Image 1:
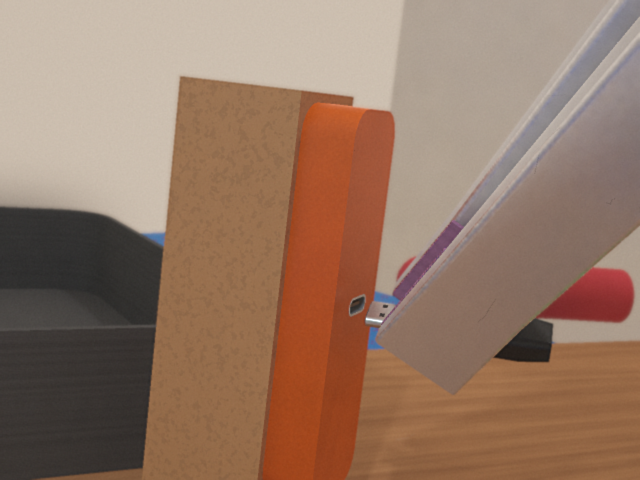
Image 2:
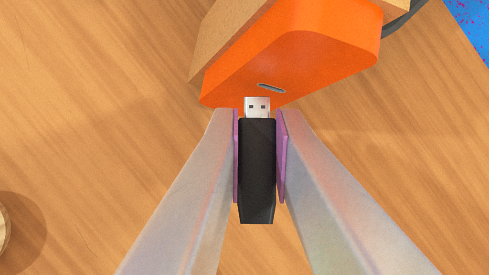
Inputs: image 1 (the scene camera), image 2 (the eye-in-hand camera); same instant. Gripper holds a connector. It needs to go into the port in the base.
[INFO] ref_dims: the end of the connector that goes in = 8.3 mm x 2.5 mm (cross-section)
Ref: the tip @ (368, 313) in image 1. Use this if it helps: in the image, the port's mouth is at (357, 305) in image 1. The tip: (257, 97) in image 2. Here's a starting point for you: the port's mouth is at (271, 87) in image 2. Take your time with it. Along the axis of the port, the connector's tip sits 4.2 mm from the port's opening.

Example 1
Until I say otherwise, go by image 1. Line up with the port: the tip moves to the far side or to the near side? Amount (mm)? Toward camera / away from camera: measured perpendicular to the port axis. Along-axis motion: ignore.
3.9 mm to the far side
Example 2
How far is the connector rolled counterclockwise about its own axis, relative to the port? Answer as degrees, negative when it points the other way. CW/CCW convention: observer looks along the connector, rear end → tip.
19.4
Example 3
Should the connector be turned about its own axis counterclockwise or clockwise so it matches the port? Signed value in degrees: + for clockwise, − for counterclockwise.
19.4
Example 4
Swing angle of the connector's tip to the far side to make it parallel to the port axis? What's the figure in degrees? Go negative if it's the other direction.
10.3
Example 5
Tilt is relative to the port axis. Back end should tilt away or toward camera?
toward
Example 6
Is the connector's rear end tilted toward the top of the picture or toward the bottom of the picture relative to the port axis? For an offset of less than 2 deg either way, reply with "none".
up
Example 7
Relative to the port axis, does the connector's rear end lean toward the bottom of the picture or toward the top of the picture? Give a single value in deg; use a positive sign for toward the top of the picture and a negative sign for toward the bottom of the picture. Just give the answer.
2.8
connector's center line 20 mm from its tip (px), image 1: (461, 328)
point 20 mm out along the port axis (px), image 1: (444, 323)
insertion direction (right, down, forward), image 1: [-0.91, -0.17, 0.38]
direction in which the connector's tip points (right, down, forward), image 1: [-0.97, -0.14, 0.21]
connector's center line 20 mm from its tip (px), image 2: (256, 161)
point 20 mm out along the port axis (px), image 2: (260, 149)
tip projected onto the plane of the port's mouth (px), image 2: (259, 84)
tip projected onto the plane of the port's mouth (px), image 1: (350, 309)
